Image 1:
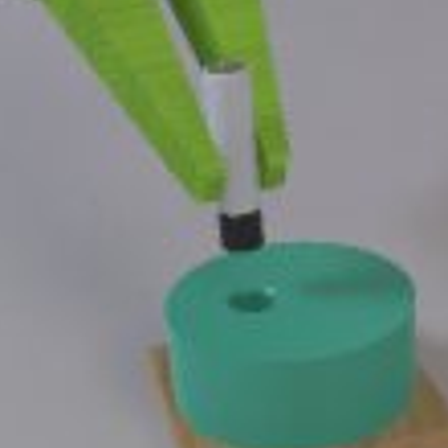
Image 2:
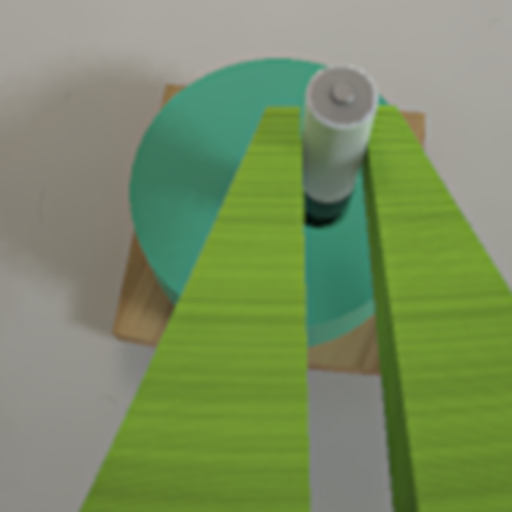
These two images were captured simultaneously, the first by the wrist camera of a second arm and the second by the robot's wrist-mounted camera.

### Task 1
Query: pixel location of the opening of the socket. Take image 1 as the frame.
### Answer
x=253, y=299
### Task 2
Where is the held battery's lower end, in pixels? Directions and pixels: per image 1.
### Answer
x=242, y=244
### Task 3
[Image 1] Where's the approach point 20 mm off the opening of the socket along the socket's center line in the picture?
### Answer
x=247, y=223
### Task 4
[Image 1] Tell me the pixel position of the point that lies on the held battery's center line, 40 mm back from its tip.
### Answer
x=227, y=84
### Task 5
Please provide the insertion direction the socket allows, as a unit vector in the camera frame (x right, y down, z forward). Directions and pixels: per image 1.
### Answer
[-0.01, 0.88, 0.47]
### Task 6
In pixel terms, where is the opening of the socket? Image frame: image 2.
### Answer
x=317, y=201
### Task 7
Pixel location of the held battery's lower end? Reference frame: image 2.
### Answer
x=324, y=192
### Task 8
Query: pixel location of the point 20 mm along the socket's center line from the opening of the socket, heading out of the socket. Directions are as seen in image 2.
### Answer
x=321, y=166
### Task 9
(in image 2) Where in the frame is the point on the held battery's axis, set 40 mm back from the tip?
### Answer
x=340, y=106
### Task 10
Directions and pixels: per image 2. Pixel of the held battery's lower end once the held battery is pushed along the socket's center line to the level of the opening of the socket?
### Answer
x=321, y=214
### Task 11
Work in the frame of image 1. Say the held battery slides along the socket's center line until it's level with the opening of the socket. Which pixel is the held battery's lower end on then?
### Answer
x=246, y=294
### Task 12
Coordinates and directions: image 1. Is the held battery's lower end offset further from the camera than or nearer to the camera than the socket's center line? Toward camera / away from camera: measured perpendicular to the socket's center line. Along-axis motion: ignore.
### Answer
further
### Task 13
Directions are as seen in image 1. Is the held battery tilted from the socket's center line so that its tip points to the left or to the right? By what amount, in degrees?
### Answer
right, 1°
